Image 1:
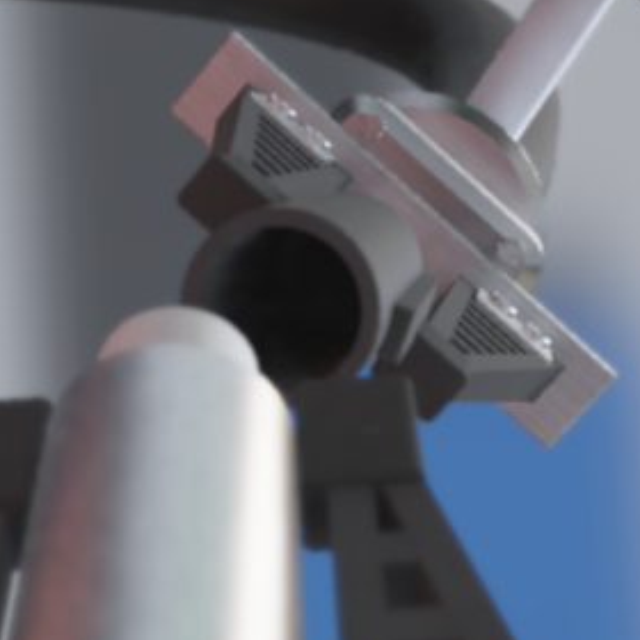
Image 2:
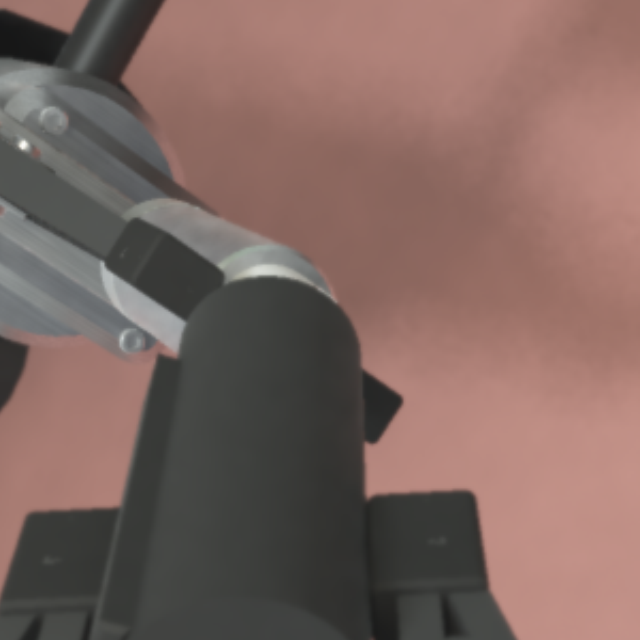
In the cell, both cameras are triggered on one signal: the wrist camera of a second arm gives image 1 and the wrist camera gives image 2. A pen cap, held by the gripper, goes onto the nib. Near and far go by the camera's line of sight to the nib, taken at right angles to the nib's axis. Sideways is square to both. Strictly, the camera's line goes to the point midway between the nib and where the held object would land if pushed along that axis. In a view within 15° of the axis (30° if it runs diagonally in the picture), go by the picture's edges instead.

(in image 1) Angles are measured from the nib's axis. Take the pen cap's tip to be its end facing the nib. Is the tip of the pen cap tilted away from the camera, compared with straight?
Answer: No
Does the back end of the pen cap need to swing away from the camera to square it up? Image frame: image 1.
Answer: No
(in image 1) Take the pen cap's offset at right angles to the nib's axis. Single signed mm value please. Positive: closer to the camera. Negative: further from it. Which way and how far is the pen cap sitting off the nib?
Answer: -2.9
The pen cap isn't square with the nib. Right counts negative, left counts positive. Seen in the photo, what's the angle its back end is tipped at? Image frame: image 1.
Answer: -11°
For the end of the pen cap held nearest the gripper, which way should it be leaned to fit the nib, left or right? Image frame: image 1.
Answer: left
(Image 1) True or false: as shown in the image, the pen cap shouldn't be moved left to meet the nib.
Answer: False
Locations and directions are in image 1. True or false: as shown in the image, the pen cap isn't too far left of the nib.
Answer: True
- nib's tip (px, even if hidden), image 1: (180, 335)
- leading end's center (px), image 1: (279, 310)
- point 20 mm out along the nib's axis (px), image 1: (187, 235)
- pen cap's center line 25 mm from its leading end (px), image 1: (314, 288)
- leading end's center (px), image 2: (270, 359)
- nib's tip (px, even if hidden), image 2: (317, 353)
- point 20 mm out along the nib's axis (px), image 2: (384, 391)
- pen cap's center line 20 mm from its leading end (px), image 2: (263, 451)
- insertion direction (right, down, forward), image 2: [-0.40, -0.35, 0.85]
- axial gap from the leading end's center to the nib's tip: 10.2 mm
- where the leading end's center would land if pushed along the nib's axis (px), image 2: (241, 340)
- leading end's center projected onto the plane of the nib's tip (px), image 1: (280, 364)
